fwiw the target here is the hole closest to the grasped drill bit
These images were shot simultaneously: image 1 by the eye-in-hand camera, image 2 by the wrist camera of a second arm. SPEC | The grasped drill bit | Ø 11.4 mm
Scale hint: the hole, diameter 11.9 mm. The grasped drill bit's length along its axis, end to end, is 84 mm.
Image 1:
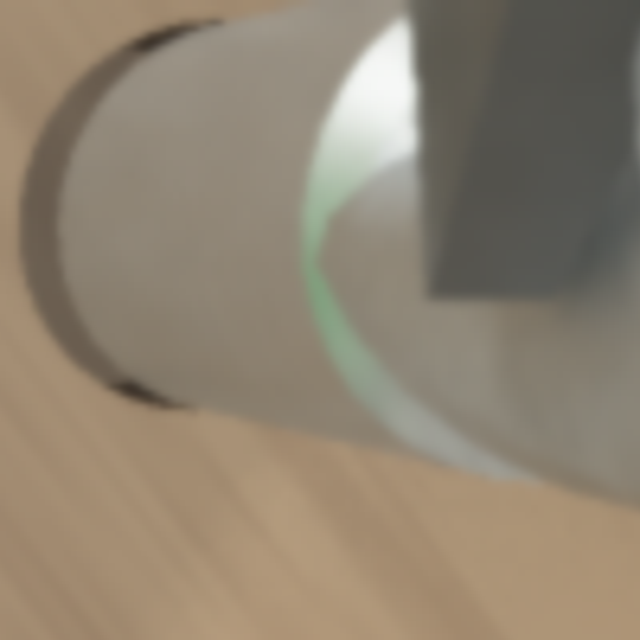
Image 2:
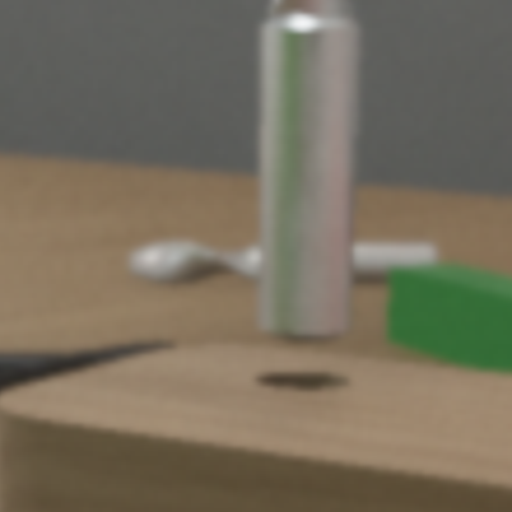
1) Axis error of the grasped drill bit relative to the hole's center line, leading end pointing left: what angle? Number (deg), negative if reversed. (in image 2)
0
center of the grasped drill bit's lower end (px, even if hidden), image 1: (238, 218)
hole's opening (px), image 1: (204, 218)
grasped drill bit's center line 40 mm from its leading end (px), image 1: (599, 220)
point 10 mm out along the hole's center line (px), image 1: (267, 218)
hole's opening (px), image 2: (303, 380)
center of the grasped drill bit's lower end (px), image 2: (304, 336)
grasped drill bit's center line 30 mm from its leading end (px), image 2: (310, 85)
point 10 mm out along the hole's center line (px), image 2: (305, 299)
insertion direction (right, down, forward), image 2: [-0.03, 0.98, 0.17]
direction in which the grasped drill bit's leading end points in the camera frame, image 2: [-0.03, 0.98, 0.17]
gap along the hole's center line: 5.5 mm
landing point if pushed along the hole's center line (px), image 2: (303, 380)
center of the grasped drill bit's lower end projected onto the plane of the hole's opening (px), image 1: (205, 218)
